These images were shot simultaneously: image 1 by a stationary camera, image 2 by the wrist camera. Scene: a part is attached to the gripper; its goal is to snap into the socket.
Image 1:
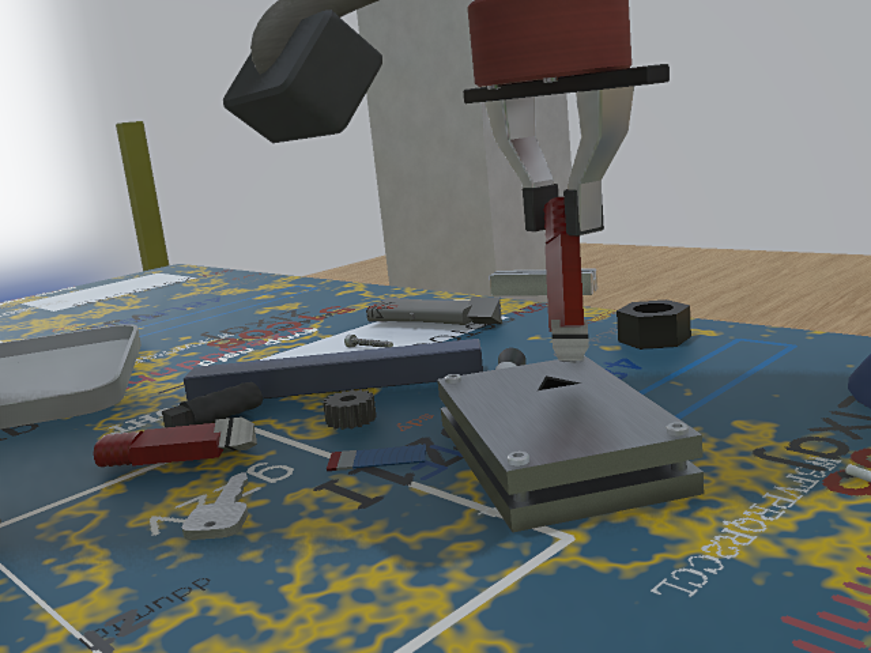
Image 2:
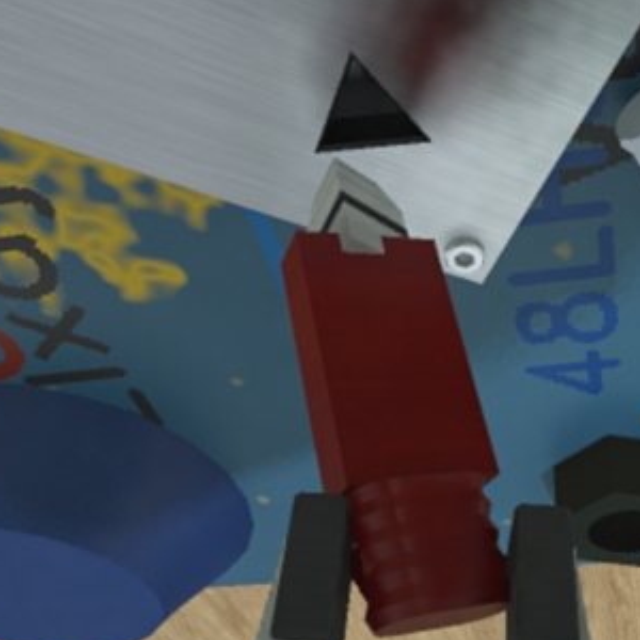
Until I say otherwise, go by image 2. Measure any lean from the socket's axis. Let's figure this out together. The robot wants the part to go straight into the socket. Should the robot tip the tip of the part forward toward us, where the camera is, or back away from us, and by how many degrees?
Back away from us, 12 degrees.
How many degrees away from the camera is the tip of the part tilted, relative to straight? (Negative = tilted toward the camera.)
-12°
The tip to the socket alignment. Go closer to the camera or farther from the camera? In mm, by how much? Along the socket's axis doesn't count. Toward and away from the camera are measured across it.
5.2 mm closer
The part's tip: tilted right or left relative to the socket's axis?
left
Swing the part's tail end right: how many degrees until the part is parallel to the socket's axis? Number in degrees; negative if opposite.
-18
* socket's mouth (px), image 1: (554, 383)
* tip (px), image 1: (567, 361)
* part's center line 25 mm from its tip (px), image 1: (564, 296)
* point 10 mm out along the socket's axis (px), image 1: (553, 358)
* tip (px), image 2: (341, 178)
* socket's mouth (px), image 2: (366, 117)
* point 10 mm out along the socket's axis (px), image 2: (359, 158)
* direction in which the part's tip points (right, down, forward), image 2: [-0.24, -0.88, 0.42]
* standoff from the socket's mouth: 8.4 mm
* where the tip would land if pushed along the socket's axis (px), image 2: (347, 144)
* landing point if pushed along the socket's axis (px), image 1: (569, 381)
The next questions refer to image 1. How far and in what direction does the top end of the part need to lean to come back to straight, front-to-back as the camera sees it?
22° toward the camera
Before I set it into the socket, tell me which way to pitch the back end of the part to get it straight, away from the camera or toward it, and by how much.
Toward the camera by 22°
